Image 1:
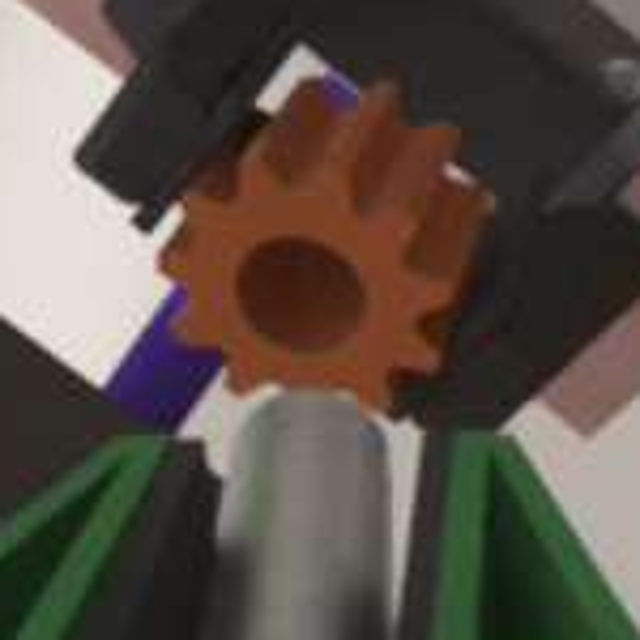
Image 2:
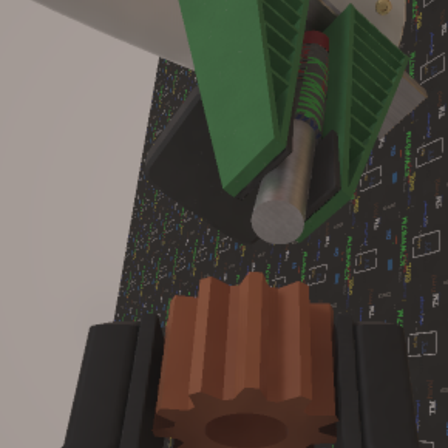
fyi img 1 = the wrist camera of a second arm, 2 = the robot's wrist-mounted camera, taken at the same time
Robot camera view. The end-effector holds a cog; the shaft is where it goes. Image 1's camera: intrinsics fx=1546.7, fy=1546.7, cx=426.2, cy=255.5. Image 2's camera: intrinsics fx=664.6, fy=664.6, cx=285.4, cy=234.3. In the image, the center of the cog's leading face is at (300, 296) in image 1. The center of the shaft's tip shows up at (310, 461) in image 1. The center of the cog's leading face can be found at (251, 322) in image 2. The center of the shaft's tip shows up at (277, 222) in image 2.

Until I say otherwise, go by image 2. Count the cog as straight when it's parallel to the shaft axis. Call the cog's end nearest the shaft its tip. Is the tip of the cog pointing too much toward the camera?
Yes
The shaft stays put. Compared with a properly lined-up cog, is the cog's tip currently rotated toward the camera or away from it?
The tip is rotated 14° toward the camera.
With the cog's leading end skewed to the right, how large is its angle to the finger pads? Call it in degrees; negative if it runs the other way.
0
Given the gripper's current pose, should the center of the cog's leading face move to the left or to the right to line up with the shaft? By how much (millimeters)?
0.9 mm right
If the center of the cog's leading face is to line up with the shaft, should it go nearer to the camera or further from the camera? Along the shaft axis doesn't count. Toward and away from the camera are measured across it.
Further
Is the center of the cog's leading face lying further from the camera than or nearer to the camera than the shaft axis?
Nearer
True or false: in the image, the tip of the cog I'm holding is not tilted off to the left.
False
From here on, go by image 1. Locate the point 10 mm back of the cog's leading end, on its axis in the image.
(333, 236)
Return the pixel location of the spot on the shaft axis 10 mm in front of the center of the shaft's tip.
(315, 388)
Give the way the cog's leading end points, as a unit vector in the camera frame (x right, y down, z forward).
[-0.21, 0.49, -0.85]
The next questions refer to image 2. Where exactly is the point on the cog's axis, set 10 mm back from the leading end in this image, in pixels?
(248, 385)
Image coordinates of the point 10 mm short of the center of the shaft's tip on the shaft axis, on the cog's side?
(270, 255)
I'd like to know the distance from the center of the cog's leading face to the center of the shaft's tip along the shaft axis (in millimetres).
29.7
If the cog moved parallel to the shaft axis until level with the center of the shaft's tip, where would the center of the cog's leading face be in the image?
(275, 211)
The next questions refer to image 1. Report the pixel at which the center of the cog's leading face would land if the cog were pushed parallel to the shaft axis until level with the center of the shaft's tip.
(280, 485)
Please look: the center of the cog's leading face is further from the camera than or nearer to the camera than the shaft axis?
Further
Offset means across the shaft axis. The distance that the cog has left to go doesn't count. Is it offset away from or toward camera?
Away
